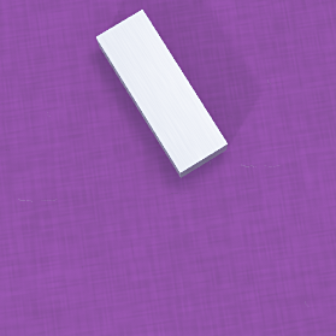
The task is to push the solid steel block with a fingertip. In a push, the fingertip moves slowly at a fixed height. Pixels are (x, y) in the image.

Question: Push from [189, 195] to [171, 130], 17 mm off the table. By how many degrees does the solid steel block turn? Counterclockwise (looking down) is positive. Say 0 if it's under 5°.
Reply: 0
